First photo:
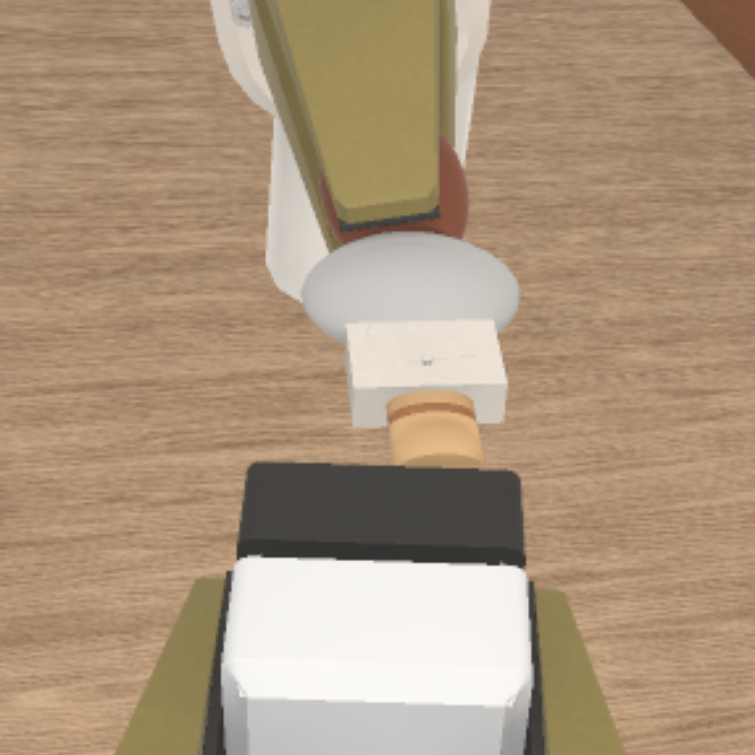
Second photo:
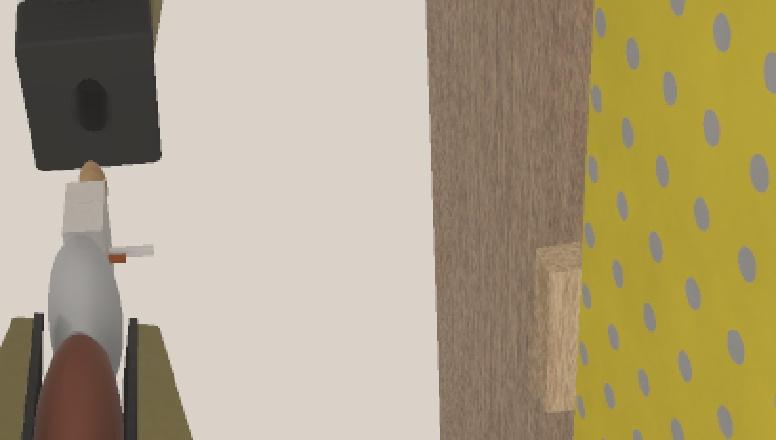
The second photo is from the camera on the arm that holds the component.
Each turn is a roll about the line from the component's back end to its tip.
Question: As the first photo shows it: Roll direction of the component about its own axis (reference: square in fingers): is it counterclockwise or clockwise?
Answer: Clockwise

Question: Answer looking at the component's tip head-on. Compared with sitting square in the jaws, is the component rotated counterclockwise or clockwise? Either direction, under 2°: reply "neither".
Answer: Clockwise

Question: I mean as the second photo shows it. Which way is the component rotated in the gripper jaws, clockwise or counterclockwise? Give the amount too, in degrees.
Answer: 8° counterclockwise

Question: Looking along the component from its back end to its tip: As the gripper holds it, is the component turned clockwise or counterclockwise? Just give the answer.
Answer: Counterclockwise
